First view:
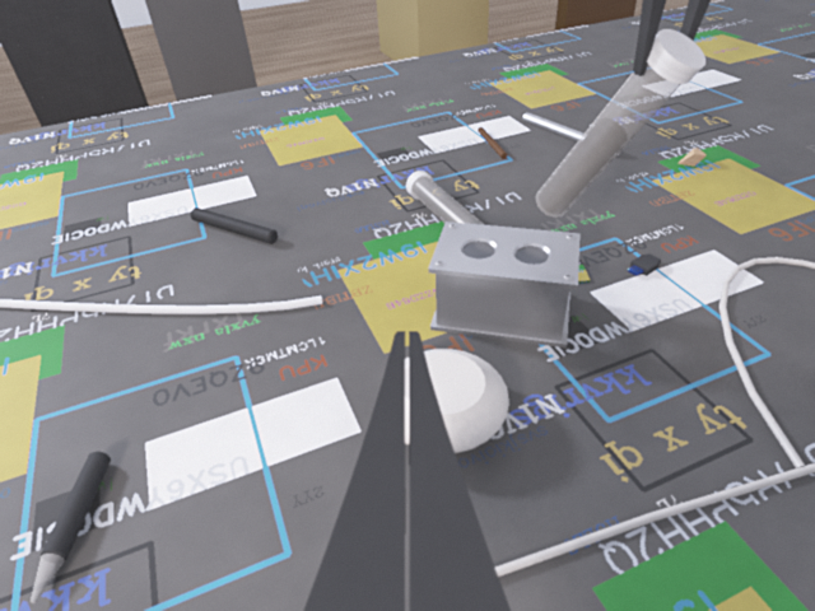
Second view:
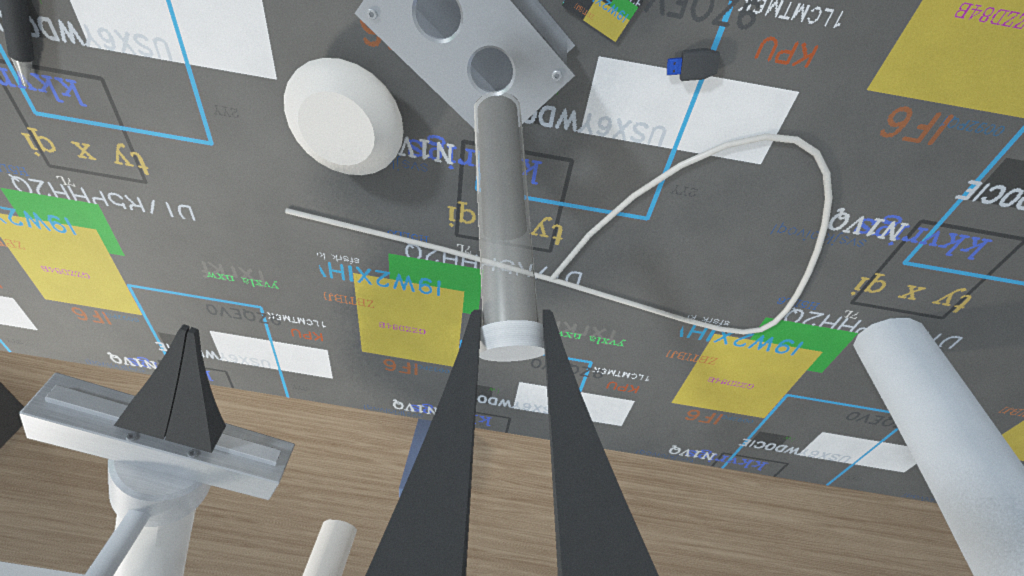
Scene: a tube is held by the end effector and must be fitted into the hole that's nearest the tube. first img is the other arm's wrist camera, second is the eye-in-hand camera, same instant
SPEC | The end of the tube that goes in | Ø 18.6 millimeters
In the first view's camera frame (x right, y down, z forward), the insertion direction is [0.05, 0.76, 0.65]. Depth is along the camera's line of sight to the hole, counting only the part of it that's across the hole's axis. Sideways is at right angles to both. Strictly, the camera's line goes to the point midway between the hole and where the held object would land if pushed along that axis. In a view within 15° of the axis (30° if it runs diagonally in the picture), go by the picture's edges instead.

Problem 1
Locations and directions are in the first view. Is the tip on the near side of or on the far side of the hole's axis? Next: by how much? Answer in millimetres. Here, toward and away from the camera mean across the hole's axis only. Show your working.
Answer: The first view: tip at (549, 204), hole at (531, 253)
The second view: tip at (497, 106), hole at (491, 71)
Let g be the gap along the axis, d the offset away from the first view's camera, and s the offset to the right in the first view
s ≈ 6.7 mm
In the first view it looks 27.2 mm out along the axis: 0.82 g + 0.57 d - 0.01 s = 27.2
In the second view it looks 10.7 mm out along the axis: 0.34 g - 0.88 d + 0.34 s = 10.7
Solving: g = 31.5 mm, d = 2.6 mm
=> far side, 2.6 mm
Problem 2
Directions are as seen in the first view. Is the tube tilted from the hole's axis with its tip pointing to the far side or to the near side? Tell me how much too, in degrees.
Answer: far side, 14 deg
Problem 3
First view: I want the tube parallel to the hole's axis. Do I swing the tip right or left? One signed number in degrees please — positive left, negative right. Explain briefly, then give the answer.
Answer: Tip at (549, 204)
50 mm back along its center line: (605, 138)
If it were straight, that would be at (561, 114)
The difference has a component of 46.4 px right
At about 2.16 px/mm, that's 46.4 / 2.16 = 21.5 mm
Its tail end leans asin(21.5 / 50) = 25° that way, so its tip points left
=> -25
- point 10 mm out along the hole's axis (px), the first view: (533, 239)
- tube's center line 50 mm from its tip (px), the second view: (504, 217)
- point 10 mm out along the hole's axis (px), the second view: (488, 79)
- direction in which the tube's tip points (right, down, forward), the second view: [-0.06, -0.93, 0.35]
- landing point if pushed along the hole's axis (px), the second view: (505, 79)
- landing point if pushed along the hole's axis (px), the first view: (543, 252)
